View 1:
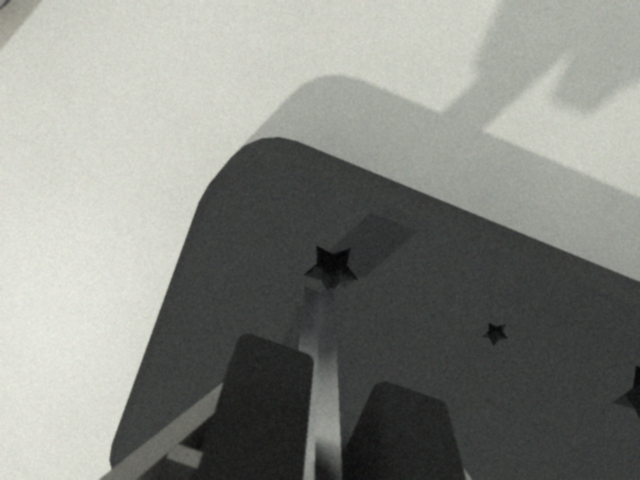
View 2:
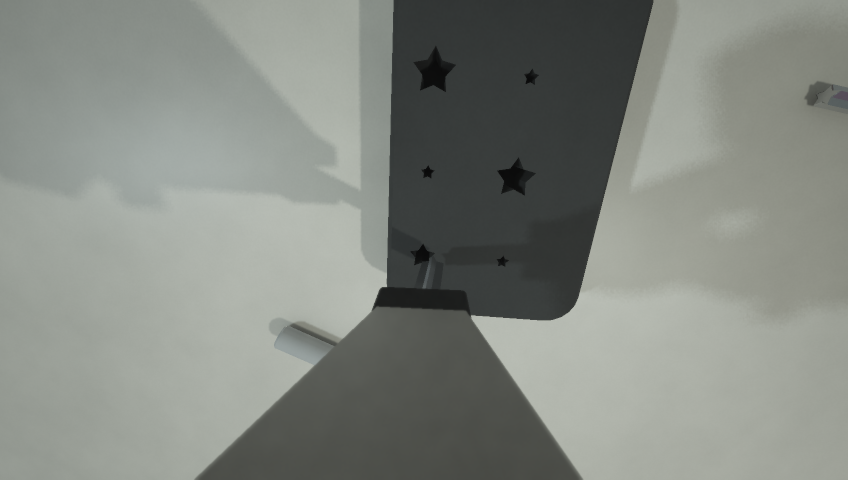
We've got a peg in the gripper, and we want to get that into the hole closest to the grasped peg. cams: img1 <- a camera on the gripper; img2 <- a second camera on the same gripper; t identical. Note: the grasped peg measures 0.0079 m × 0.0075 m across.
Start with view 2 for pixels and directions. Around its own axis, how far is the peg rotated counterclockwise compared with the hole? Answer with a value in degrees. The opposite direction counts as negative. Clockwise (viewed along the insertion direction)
2
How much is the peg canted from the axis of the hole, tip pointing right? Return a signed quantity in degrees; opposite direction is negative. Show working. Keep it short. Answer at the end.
Tip at (432, 265)
10 mm back along its center line: (430, 277)
If it were straight, that would be at (432, 277)
The difference has a component of 2.2 px left
At about 2.99 px/mm, that's 2.2 / 2.99 = 0.7 mm
Its tail end leans asin(0.7 / 10) = 4° that way, so its tip points right
So: 4
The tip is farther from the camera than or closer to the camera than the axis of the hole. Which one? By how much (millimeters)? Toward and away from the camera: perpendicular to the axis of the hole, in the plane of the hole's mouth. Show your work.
View 2: tip at (432, 265), hole at (422, 256)
View 1: tip at (318, 304), hole at (331, 269)
Let g be the gap along the axis, d the offset away from view 2's camera, and s the offset to the right in view 2
s ≈ 4.1 mm
In view 2 it looks 3.0 mm out along the axis: 0.37 g + 0.93 d - 0.04 s = 3.0
In view 1 it looks 6.1 mm out along the axis: 0.36 g - 0.31 d + 0.88 s = 6.1
Solving: g = 7.3 mm, d = 0.5 mm
So: Farther, 0.5 mm
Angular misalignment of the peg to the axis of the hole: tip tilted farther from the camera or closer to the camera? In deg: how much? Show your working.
If it were straight, the peg would be seen about 23° from end-on
It's seen about 23° from end-on
Its tail end leans 23 - 23 = 0°
So: 0°
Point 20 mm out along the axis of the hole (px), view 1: (328, 317)
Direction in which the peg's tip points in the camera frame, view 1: [0.01, -0.25, 0.97]
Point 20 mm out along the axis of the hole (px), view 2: (419, 278)
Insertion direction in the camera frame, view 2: [0.04, -0.32, 0.95]
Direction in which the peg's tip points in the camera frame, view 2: [0.11, -0.31, 0.94]
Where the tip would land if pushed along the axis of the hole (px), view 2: (432, 258)
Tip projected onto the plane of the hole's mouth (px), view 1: (320, 288)
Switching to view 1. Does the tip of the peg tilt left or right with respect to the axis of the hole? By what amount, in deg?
Left, 1°
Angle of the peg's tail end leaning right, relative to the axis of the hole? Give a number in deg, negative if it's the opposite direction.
1
